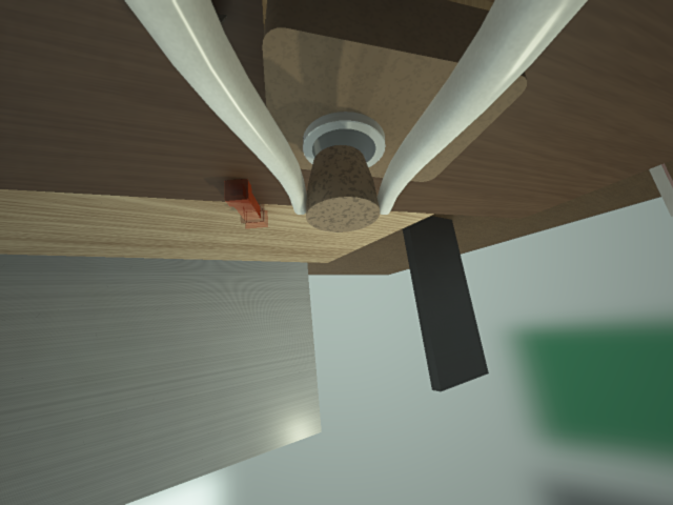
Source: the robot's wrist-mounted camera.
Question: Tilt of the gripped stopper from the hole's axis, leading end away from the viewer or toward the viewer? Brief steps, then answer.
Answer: If it were straight, the gripped stopper would be seen about 56° from end-on
It's seen about 51° from end-on
Its tail end leans 56 - 51 = 5° toward the viewer, so its leading end points away from the viewer
So: away

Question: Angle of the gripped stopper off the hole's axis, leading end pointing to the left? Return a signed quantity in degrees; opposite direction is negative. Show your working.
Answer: Leading end at (339,163)
20 mm back along its center line: (341,198)
If it were straight, that would be at (339,200)
The difference has a component of 2.5 px to the right
At about 2.11 px/mm, that's 2.5 / 2.11 = 1.2 mm
Its tail end leans asin(1.2 / 20) = 3° that way, so its leading end points to the left
So: 3

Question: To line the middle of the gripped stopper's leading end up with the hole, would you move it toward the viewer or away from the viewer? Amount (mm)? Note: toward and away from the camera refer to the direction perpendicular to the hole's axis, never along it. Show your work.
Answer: Leading end at (339,163), hole at (343,151)
Gap along the axis ≈ 7.2 mm
Pushed straight in, it lands at (338,151)
Its miss has a component of 0.3 px toward the viewer
Scale that way ≈ 1.25 px/mm
Offset = 0.3 / 1.25 = 0.2 mm
So: 0.2 mm away
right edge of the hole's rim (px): (375,150)
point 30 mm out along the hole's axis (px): (344,205)
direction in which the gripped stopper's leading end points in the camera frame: [-0.06, -0.93, 0.36]
